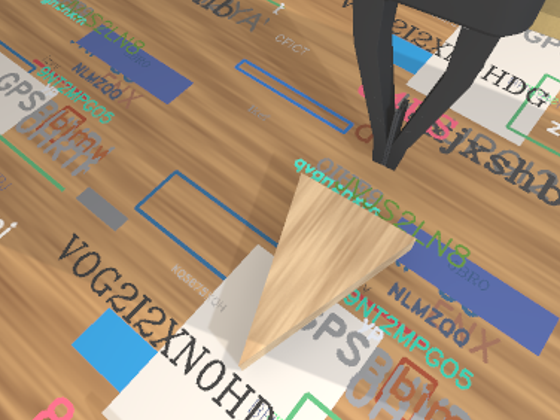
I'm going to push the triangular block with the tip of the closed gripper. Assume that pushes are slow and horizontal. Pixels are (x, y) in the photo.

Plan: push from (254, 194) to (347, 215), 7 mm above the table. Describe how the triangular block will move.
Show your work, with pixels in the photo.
In the photo, it goes mostly right.
The center of mass is at (321, 257).
The push's line passes above the center of mass.
Pushing right, above the center of mass, turns it clockwise.
Answer: It slides, and turns clockwise by about 40° (seen from above).
